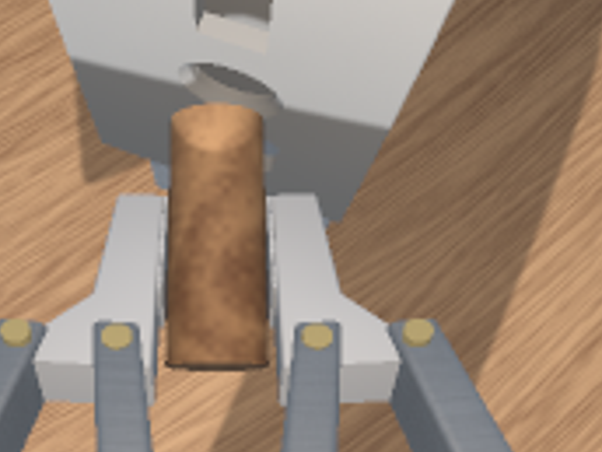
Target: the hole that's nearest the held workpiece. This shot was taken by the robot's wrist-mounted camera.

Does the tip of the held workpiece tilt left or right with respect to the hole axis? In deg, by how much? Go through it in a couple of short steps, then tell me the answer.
Tip at (217, 121)
30 mm back along its center line: (217, 278)
If it were straight, that would be at (158, 269)
The difference has a component of 57.2 px right
At about 5.73 px/mm, that's 57.2 / 5.73 = 10.0 mm
Its back end leans asin(10.0 / 30) = 19° that way, so its tip points left
Answer: Left, 19°

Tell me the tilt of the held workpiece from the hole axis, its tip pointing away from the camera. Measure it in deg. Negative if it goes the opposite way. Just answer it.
+4

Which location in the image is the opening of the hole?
(229, 91)

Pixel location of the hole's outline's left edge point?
(187, 74)

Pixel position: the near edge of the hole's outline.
(236, 74)

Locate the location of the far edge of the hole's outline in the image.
(224, 105)

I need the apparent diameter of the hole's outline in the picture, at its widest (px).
92 px

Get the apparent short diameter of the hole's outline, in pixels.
33 px

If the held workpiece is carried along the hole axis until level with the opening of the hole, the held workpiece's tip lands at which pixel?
(229, 88)
